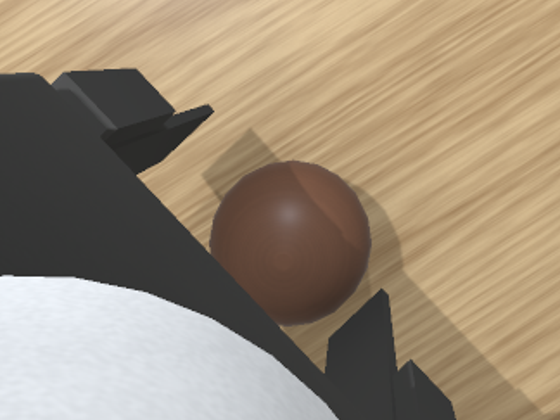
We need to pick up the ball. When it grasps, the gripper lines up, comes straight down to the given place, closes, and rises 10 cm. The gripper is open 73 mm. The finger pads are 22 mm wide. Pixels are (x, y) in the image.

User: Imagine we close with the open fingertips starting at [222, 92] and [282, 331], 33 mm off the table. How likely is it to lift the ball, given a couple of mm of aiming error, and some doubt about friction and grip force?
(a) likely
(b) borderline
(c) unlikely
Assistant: b
